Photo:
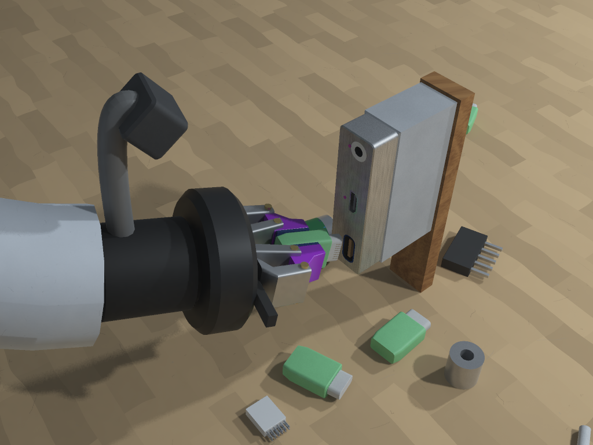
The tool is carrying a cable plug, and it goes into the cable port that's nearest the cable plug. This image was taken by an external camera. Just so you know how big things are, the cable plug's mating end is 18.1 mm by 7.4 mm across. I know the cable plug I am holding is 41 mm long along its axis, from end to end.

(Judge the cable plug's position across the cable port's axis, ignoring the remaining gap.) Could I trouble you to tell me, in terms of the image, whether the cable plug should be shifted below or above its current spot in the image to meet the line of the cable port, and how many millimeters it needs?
Below, 4 mm
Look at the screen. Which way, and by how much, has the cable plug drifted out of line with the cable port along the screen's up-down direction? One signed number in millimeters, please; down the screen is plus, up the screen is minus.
-4 mm
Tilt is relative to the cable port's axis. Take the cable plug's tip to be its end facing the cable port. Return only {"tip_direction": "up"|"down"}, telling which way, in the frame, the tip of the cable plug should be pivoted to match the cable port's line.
{"tip_direction": "up"}
